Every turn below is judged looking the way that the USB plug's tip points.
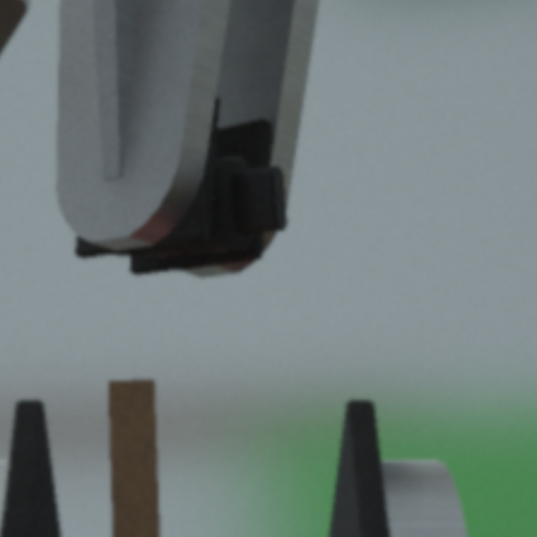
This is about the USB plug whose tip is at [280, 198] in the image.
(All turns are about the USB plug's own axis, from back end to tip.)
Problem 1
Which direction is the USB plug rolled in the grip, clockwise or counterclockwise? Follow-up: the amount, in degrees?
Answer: clockwise, 16°
